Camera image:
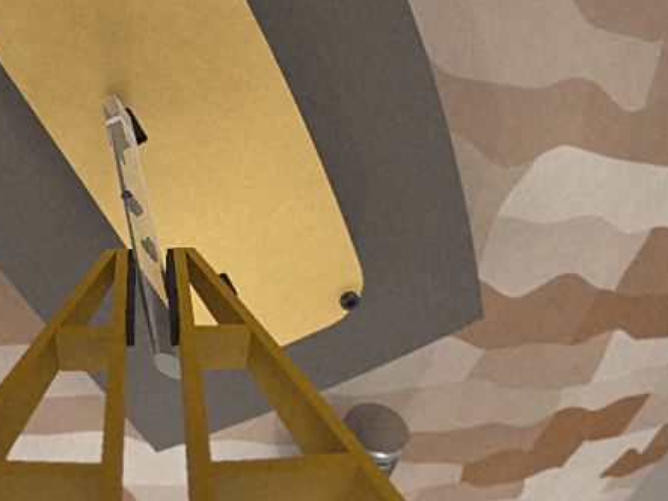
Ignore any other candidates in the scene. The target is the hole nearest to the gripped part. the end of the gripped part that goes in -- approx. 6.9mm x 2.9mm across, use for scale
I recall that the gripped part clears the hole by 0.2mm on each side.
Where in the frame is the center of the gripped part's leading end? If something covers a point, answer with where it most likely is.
[116, 108]
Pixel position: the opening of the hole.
[130, 128]
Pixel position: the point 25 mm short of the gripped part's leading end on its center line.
[136, 201]
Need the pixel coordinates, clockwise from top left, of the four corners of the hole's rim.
[113, 117], [128, 108], [146, 139], [132, 147]
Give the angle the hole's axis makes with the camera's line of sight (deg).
19
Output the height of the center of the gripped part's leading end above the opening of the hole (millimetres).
2
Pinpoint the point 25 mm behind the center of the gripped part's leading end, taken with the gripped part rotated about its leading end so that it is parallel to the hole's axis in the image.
[110, 156]
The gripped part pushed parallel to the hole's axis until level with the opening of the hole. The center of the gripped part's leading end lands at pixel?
[116, 105]
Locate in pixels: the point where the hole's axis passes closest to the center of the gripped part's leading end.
[130, 131]
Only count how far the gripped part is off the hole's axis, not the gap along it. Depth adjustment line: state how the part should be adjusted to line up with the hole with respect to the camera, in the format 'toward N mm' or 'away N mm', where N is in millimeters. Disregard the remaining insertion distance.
away 4 mm
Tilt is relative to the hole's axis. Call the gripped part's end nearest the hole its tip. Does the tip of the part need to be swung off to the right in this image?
Yes.
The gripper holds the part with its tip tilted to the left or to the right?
The tip is tilted to the left.
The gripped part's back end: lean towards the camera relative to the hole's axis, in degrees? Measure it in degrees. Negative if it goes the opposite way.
-20
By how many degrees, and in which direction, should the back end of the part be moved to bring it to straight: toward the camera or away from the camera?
20°, toward the camera
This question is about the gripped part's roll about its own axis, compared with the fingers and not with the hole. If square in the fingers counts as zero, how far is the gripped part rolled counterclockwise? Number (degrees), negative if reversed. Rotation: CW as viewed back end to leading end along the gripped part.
23
